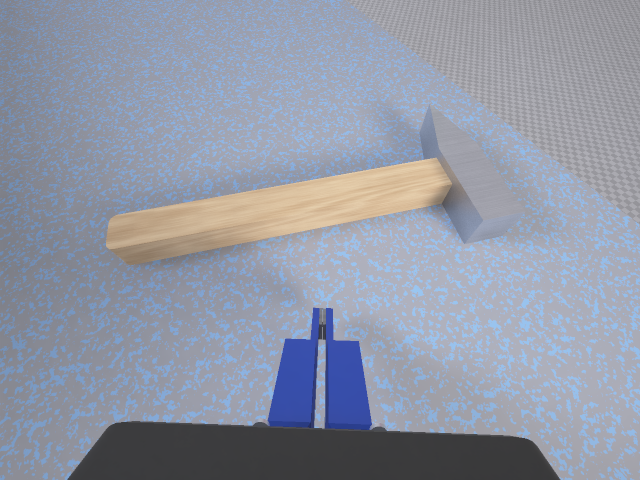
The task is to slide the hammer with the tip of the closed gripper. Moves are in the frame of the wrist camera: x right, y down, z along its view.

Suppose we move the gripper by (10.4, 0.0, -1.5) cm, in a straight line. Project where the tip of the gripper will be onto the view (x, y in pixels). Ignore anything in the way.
(524, 321)

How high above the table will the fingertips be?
2.8 cm

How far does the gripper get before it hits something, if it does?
All the way

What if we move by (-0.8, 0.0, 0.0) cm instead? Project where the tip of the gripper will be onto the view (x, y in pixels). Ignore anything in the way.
(308, 315)
